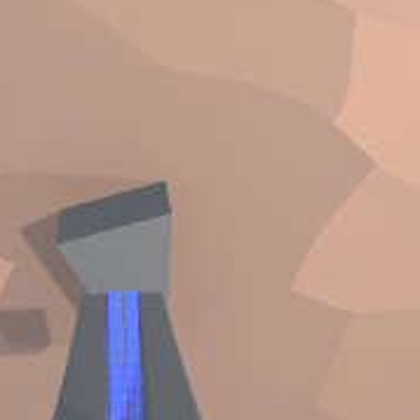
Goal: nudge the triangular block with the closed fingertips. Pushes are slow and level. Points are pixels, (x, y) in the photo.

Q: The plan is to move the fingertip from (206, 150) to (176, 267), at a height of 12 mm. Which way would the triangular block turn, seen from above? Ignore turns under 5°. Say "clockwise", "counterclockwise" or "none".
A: none
